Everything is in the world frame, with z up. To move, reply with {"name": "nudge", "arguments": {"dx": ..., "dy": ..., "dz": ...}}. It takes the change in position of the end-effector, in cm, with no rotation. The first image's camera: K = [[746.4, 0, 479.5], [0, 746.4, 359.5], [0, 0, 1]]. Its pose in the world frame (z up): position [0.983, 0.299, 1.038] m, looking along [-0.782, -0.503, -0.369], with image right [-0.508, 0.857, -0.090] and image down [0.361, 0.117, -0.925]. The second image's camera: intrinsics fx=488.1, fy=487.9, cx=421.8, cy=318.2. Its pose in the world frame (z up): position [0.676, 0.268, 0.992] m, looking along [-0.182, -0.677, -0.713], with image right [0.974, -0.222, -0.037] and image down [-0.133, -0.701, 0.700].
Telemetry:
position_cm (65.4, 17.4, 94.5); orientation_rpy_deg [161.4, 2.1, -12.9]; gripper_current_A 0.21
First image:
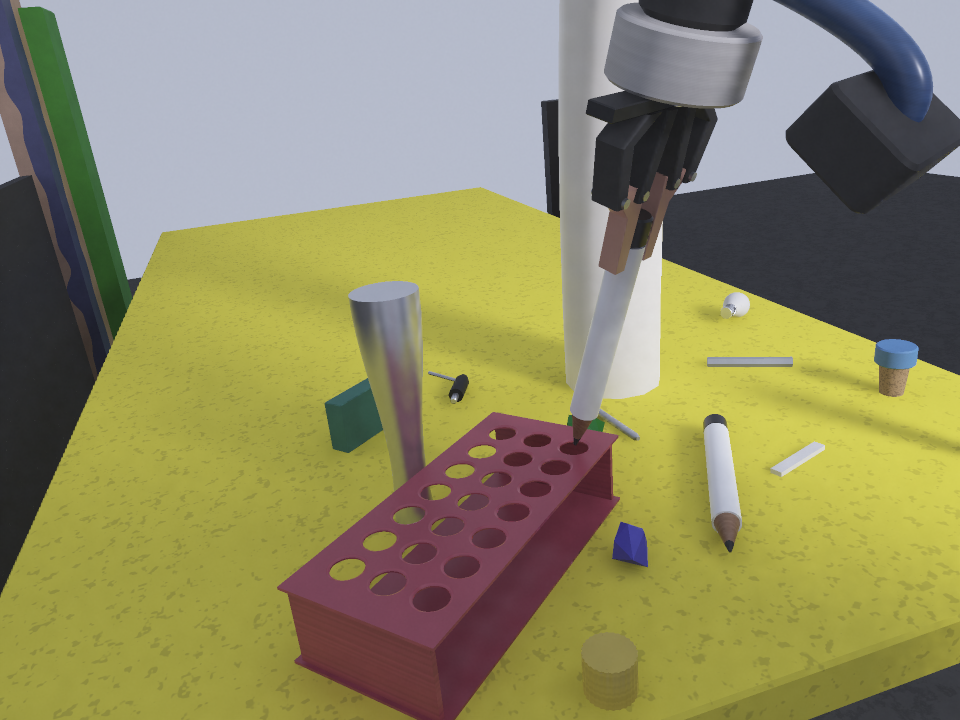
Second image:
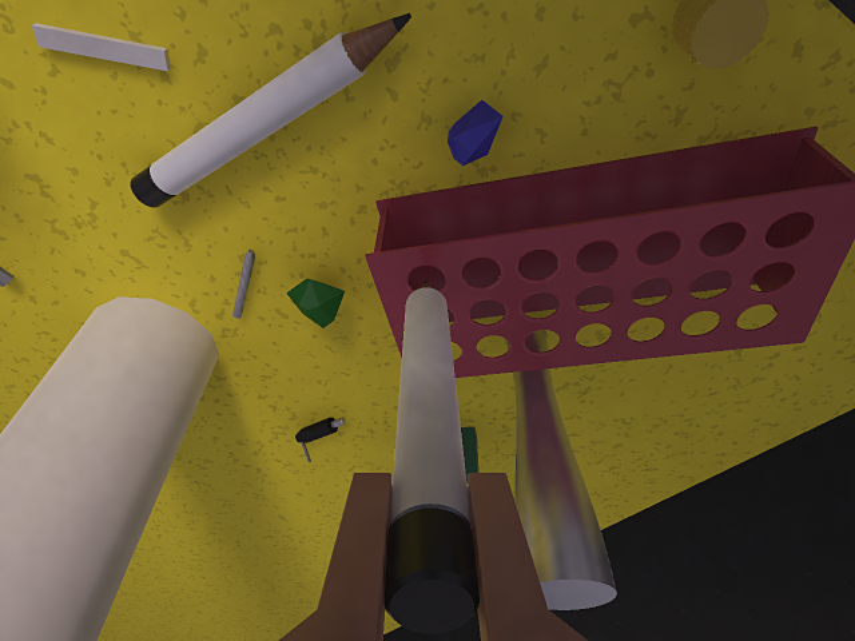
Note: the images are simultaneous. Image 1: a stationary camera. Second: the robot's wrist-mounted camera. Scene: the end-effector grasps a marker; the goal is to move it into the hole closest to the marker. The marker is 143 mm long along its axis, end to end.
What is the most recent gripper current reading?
0.21 A
